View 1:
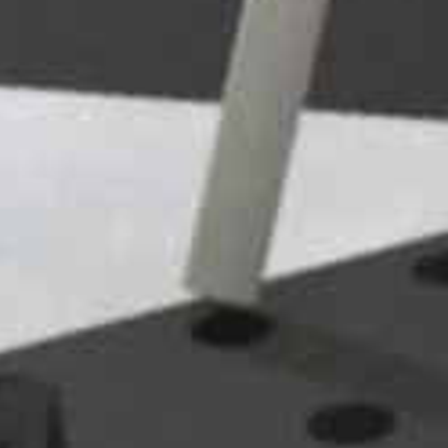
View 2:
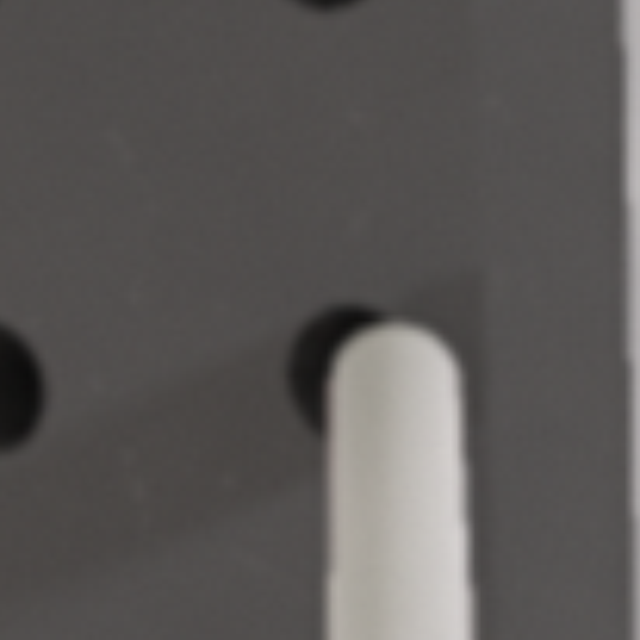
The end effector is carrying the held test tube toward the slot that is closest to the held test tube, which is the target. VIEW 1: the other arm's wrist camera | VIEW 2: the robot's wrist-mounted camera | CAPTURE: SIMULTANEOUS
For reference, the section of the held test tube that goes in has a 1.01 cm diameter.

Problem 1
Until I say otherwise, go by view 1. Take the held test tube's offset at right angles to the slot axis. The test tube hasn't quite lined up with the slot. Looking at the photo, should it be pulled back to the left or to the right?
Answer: It should be pulled back to the right.
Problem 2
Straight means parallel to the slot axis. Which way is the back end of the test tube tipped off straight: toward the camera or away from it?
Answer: The back end is tipped away from the camera.
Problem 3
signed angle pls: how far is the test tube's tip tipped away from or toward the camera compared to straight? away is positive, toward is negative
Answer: -23°
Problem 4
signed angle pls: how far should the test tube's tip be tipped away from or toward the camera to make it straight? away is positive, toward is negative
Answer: +23°
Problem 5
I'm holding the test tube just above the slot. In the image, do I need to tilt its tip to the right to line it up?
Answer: Yes
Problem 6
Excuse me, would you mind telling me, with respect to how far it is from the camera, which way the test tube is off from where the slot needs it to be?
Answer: Too far from the camera
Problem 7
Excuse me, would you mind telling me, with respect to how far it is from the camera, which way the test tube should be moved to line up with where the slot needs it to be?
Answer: Nearer the camera
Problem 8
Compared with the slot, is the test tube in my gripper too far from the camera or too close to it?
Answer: It's too far from the camera.
